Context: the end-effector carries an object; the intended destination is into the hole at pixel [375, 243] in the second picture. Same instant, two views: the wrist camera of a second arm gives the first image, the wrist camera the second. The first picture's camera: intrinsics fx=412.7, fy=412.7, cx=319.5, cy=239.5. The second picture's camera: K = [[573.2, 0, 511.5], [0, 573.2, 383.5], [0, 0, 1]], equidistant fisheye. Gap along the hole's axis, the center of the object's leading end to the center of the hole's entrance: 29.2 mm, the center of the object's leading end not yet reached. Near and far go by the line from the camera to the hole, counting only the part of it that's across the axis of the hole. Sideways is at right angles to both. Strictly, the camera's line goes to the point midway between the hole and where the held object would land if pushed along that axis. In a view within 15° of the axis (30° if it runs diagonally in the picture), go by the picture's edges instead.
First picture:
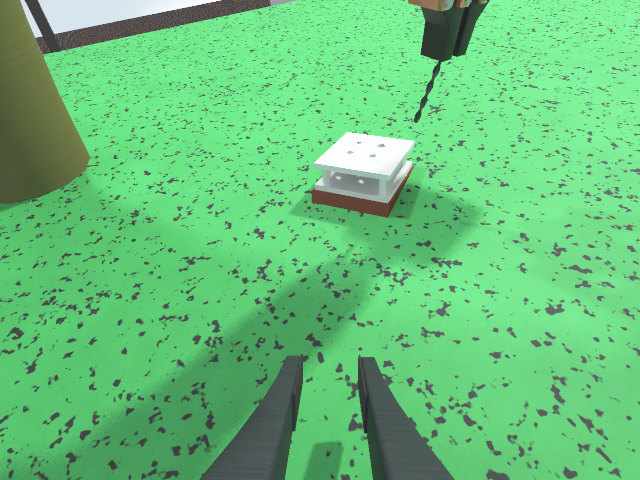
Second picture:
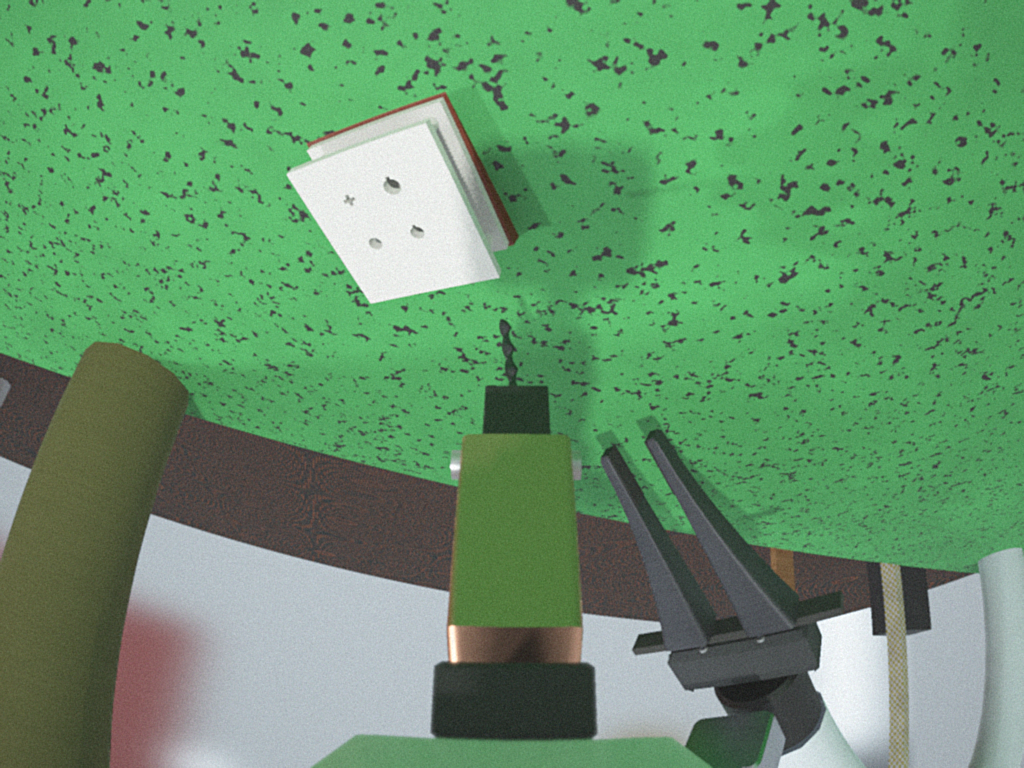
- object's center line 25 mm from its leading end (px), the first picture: (434, 74)
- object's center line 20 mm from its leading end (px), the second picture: (512, 375)
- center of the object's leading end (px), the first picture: (415, 122)
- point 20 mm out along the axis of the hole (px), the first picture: (350, 121)

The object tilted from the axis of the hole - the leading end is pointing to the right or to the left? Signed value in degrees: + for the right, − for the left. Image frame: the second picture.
-11

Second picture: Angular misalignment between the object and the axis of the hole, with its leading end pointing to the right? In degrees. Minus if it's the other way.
-11
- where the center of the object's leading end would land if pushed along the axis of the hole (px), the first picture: (410, 172)
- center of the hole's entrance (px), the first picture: (350, 152)
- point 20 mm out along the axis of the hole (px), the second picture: (353, 286)
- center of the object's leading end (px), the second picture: (504, 322)

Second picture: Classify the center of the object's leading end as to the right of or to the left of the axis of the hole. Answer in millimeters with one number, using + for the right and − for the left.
+41.6

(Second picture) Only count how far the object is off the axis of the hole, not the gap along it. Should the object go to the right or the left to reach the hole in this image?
The left

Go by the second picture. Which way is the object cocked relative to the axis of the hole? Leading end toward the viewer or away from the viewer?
away

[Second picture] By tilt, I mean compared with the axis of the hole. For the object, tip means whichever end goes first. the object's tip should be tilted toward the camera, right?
yes

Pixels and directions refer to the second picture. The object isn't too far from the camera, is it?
No, it isn't.

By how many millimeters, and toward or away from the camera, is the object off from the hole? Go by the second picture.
16.8 mm toward the camera.
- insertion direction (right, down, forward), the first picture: [0.04, 0.82, 0.58]
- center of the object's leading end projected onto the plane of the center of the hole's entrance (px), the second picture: (520, 252)

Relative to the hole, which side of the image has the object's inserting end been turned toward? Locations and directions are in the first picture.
Left

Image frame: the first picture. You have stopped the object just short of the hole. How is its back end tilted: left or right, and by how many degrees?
Right, 16°
